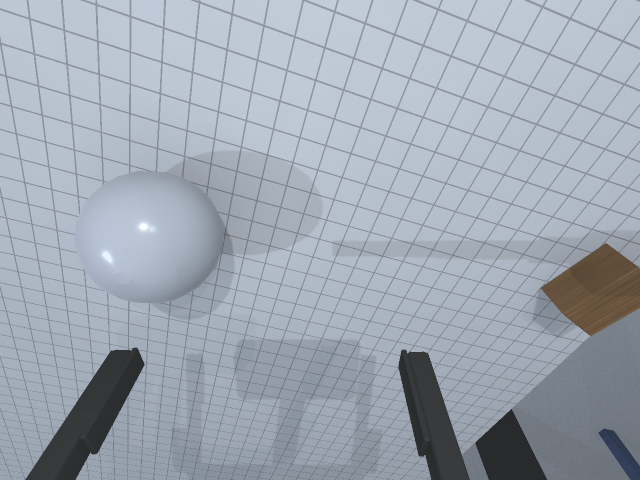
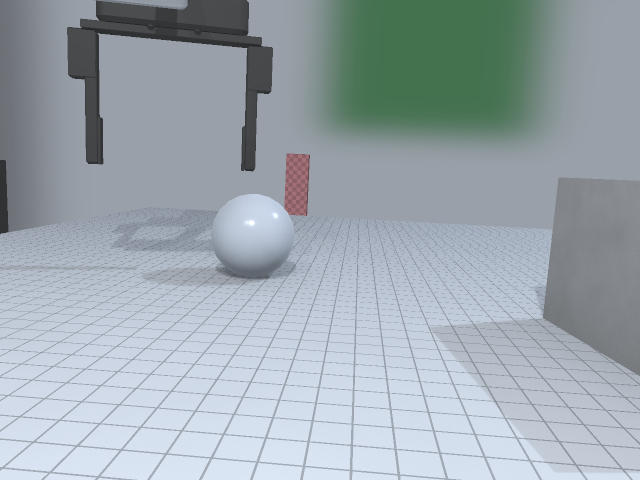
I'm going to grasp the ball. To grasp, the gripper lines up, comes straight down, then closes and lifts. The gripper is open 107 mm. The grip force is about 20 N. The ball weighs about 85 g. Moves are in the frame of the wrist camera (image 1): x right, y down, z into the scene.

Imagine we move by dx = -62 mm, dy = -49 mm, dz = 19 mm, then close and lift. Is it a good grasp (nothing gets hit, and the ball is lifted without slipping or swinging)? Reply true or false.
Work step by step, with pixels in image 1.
Open fingertips: (33, 238) and (259, 239)
Their height above the table: 40 mm
Way in: clear.
The fingers overlap it by 25 mm from their tips.
Width at the pads: 62 mm
Once gripped, the pads press on it about 10° from head-on.
Weight: about 85 g
Center of mass: (155, 237), 4 mm horizontally from the middle of where it's gripped
The pads can hold that.
Answer: true

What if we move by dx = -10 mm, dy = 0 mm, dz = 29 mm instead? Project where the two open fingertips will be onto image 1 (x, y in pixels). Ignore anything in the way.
(152, 335) and (365, 336)

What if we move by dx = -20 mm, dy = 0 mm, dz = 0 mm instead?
(93, 355) and (350, 357)

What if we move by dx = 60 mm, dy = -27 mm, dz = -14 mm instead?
(281, 296) and (568, 298)

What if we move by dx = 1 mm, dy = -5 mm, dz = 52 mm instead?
(192, 315) and (378, 316)
